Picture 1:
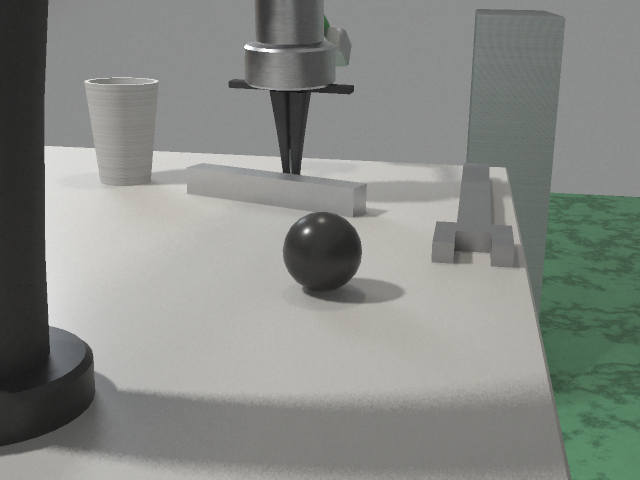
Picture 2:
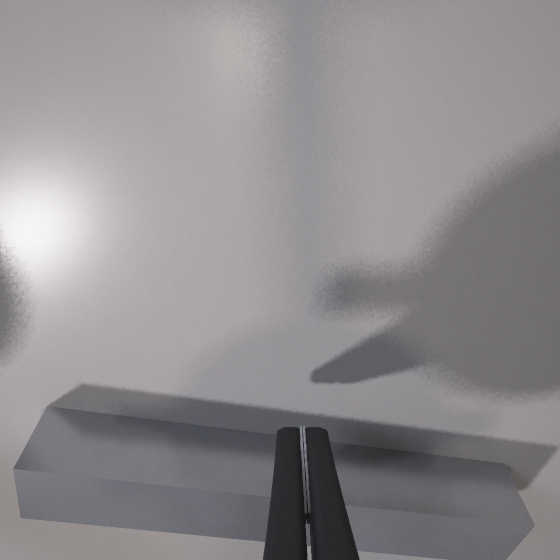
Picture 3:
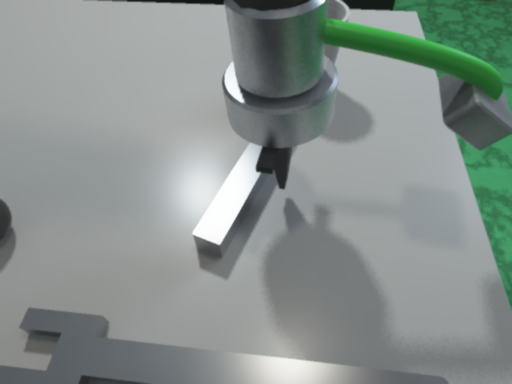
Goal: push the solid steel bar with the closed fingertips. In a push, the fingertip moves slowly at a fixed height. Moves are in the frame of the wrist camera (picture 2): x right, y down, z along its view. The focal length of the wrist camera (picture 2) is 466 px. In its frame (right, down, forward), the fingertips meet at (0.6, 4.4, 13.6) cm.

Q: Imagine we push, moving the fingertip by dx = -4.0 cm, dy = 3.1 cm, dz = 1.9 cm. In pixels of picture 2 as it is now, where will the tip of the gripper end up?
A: (177, 506)

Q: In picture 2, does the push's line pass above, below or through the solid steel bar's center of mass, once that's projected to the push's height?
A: Above it

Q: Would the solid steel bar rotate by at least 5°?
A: Yes.

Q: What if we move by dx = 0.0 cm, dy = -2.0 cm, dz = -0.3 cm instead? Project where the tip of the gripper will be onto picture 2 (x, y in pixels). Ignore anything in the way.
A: (302, 364)

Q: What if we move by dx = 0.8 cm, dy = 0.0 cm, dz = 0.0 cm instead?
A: (329, 431)

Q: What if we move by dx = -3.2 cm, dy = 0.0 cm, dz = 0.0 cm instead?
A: (191, 431)

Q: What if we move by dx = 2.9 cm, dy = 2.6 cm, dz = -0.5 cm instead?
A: (405, 532)

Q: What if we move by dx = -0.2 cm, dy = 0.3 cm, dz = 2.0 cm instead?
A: (294, 420)
